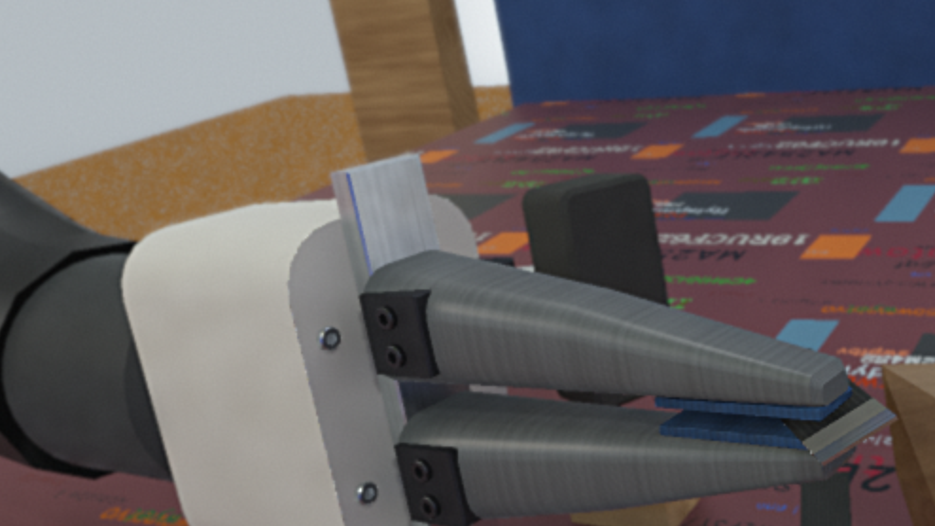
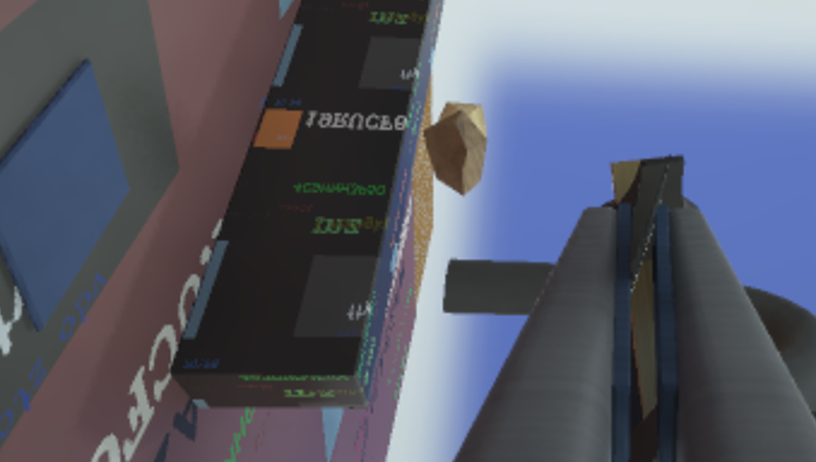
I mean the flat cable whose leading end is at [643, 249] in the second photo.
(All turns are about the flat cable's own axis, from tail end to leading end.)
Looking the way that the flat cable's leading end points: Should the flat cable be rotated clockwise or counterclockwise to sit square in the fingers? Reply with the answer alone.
counterclockwise
